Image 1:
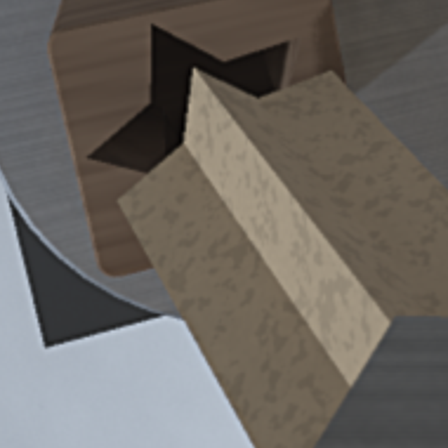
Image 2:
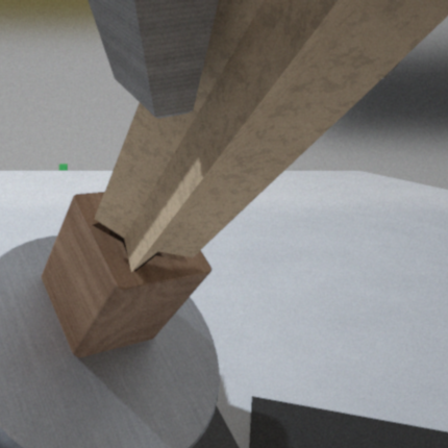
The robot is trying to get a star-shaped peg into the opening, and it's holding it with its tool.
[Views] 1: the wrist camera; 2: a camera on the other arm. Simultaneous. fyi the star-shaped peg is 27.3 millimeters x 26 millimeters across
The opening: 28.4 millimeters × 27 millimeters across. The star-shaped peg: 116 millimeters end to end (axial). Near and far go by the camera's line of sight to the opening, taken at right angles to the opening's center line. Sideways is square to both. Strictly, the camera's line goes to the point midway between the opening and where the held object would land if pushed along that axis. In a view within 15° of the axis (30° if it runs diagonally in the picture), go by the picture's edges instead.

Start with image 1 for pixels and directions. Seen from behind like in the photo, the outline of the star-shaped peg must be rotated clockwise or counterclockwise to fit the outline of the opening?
counterclockwise
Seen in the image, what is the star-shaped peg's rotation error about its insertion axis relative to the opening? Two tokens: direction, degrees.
clockwise 3
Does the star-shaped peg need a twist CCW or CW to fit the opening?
It needs a 3° twist CCW.
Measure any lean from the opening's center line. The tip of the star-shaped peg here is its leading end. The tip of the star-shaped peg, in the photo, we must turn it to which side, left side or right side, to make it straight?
right
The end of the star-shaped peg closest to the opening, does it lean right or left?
It leans left.
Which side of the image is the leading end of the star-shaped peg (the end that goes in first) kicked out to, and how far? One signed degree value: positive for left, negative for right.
14°
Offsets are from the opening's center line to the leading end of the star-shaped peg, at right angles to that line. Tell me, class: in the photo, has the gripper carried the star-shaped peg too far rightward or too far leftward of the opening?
It has carried it too far rightward.
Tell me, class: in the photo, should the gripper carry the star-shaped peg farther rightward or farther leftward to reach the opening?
It should carry it farther leftward.
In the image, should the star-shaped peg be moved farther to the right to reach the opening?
No
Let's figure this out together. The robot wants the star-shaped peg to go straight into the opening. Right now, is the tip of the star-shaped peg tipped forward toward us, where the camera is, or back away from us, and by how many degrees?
Forward toward us, 16 degrees.
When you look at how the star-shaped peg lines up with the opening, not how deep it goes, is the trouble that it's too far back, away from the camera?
Yes
